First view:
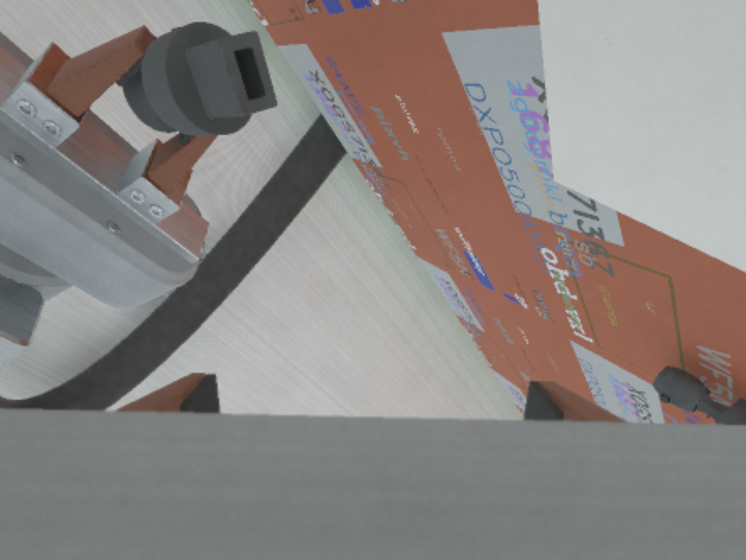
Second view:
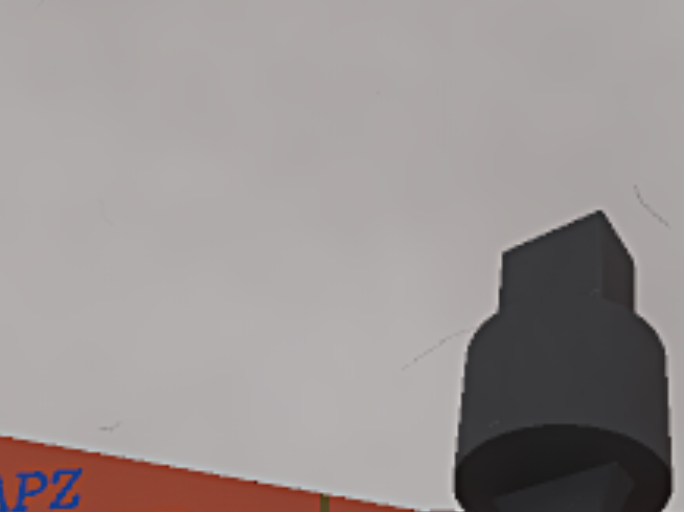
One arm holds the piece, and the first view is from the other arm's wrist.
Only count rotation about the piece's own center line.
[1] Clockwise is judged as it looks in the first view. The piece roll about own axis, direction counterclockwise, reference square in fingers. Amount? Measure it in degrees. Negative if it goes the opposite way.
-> -30
